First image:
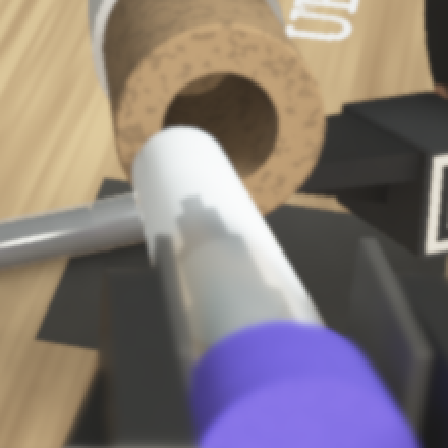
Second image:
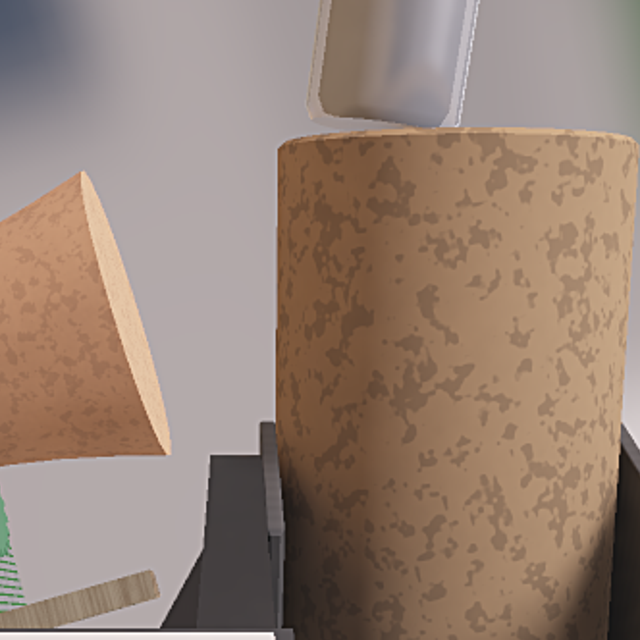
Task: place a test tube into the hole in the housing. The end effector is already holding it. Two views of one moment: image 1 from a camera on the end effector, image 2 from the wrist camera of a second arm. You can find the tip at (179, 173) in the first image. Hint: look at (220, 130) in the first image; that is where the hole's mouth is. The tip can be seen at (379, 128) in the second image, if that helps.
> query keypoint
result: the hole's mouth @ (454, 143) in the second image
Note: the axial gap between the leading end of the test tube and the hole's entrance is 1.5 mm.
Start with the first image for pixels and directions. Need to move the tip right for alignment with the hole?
yes
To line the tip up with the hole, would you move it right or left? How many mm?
6 mm right
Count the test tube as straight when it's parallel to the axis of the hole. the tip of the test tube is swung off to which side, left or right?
left
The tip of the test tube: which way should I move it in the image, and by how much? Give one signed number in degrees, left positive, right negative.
-2°
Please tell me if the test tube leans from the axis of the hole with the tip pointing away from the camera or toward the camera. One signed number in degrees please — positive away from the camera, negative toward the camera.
7
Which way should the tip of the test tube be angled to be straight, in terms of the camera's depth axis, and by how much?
Toward the camera, 7°
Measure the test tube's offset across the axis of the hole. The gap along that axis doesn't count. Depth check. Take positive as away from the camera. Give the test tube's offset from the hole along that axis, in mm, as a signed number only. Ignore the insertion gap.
+3
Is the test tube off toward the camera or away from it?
away
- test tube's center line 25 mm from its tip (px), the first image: (200, 225)
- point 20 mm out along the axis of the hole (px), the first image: (241, 187)
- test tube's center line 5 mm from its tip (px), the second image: (389, 60)
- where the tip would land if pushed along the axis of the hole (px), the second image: (379, 149)
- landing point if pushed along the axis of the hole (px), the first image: (178, 169)
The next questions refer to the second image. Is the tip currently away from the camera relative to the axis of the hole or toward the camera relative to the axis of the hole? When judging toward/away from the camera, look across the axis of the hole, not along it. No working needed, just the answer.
away
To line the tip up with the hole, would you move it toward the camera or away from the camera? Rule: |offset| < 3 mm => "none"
toward
